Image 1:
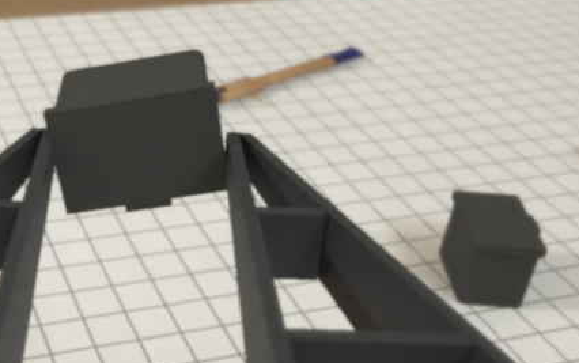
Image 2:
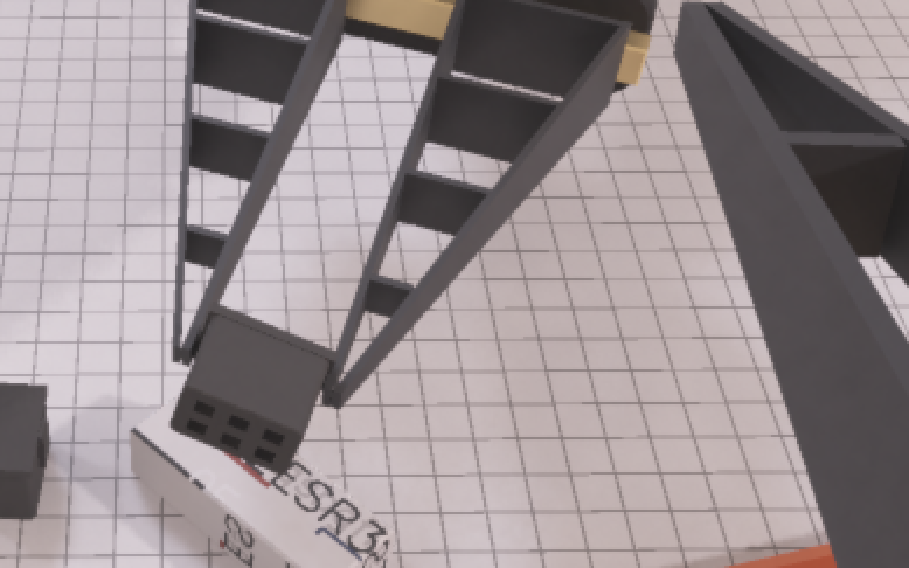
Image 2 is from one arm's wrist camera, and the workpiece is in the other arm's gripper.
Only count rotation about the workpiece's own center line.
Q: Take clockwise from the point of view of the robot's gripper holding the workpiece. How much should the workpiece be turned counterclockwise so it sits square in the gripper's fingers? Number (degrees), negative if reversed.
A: -11

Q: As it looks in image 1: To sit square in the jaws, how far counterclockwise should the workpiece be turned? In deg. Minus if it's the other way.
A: -11

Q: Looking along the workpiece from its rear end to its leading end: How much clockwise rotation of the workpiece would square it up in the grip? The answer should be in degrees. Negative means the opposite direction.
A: 11
